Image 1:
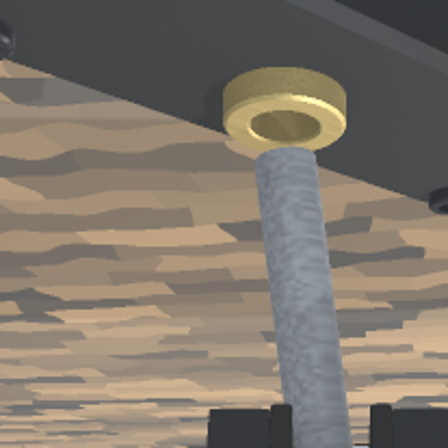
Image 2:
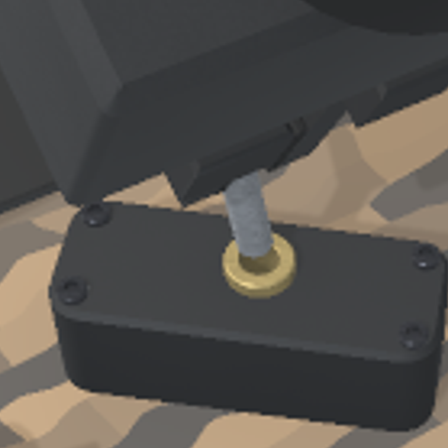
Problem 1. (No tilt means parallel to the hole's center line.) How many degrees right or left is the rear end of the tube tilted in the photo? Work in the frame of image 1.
7.1° right.

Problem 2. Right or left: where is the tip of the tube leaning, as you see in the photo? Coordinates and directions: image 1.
left

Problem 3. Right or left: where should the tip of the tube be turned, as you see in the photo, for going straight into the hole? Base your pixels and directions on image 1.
right

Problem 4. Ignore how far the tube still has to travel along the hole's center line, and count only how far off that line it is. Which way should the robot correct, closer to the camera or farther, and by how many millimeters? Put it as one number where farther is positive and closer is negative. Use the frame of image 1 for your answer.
-2 mm

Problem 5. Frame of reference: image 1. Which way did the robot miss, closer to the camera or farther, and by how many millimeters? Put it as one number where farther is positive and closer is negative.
+2 mm

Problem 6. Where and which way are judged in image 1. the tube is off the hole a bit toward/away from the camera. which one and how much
away, 2 mm
